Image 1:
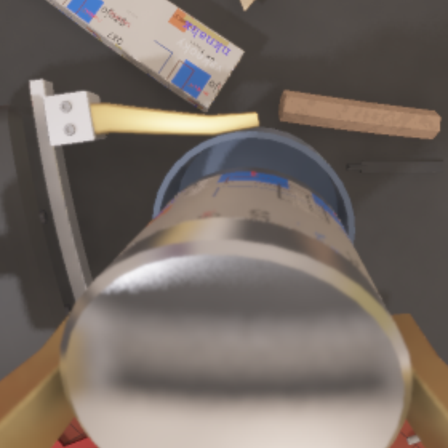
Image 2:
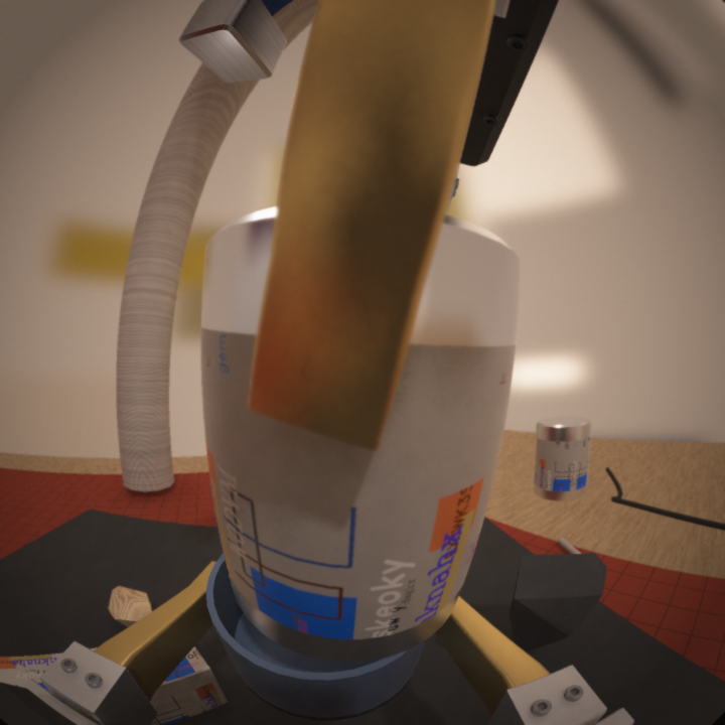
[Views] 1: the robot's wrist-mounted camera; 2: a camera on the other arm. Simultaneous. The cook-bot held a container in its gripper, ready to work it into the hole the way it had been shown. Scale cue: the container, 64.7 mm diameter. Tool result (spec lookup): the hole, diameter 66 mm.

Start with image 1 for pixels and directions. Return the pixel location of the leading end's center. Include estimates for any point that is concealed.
[250, 259]

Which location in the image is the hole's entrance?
[252, 230]

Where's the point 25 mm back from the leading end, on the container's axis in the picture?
[246, 287]

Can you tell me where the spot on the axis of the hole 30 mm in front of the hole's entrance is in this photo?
[247, 256]

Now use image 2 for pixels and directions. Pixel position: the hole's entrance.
[320, 581]

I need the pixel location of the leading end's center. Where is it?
[346, 570]

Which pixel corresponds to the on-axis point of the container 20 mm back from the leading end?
[348, 518]

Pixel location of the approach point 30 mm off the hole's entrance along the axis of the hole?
[316, 506]

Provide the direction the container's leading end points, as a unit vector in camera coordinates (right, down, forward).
[-0.06, 0.99, 0.13]

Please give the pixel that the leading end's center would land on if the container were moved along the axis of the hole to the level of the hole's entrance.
[345, 587]

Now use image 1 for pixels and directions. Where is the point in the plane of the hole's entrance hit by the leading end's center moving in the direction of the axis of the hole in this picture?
[251, 252]

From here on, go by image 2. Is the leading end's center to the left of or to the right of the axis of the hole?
right

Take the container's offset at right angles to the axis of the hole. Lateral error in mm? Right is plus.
8 mm

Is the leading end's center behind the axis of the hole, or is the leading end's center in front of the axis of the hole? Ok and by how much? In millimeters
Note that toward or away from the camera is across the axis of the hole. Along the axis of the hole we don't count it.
in front, 3 mm

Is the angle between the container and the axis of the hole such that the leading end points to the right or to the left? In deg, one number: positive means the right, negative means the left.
-2

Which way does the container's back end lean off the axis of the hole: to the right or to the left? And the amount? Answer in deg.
right, 2 degrees

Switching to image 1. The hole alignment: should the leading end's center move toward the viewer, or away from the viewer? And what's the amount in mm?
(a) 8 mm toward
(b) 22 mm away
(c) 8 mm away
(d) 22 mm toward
a

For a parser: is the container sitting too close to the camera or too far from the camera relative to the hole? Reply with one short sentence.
It is too far from the camera.

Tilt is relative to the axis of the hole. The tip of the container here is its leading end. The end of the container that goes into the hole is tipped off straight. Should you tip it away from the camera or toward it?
away
